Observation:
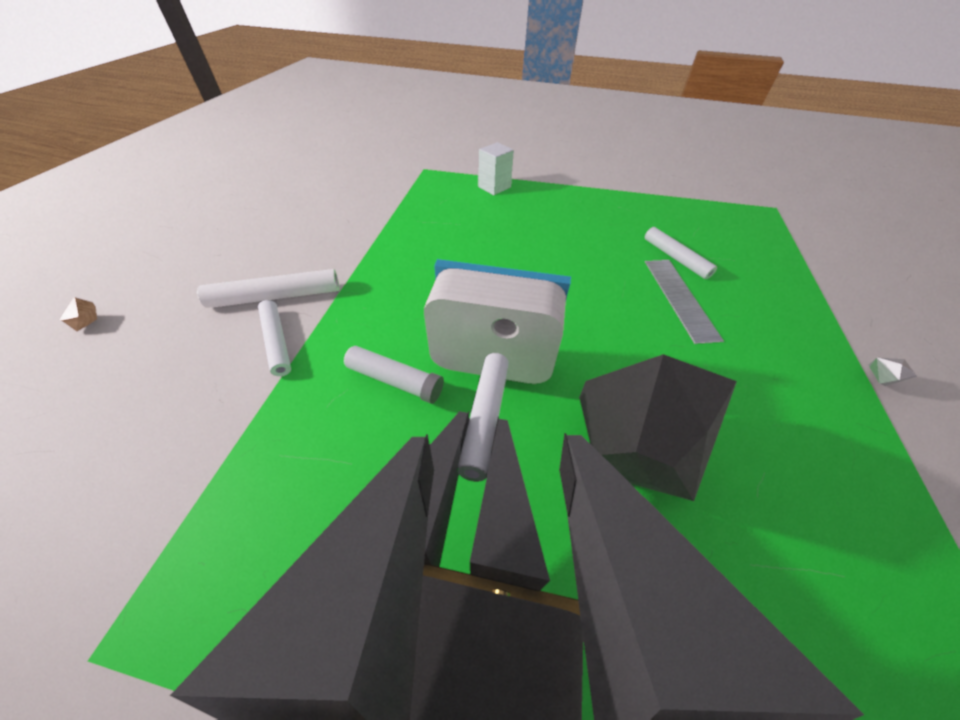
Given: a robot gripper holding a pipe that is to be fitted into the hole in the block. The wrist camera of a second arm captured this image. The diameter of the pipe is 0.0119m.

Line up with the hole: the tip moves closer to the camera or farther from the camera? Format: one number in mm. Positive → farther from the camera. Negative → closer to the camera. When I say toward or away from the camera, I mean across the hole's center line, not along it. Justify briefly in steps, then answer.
Tip at (496, 362), hole at (504, 328)
Gap along the axis ≈ 14.9 mm
Pushed straight in, it lands at (501, 340)
Its miss has a component of 12.4 px farther from the camera
Scale that way ≈ 1.29 px/mm
Offset = 12.4 / 1.29 = 9.6 mm
Final answer: -9.6
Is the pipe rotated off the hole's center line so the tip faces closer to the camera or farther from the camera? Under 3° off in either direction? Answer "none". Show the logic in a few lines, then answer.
If it were straight, the pipe would be seen about 52° from end-on
It's seen about 43° from end-on
Its tail end leans 52 - 43 = 9° closer to the camera, so its tip points farther from the camera
Final answer: Farther
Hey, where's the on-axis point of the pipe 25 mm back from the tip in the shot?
(488, 398)
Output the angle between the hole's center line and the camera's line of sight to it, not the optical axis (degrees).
46
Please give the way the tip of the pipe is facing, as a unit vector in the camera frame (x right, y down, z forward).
[0.19, -0.66, 0.72]
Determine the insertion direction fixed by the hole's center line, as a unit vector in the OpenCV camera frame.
[0.20, -0.76, 0.61]
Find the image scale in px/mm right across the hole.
1.9
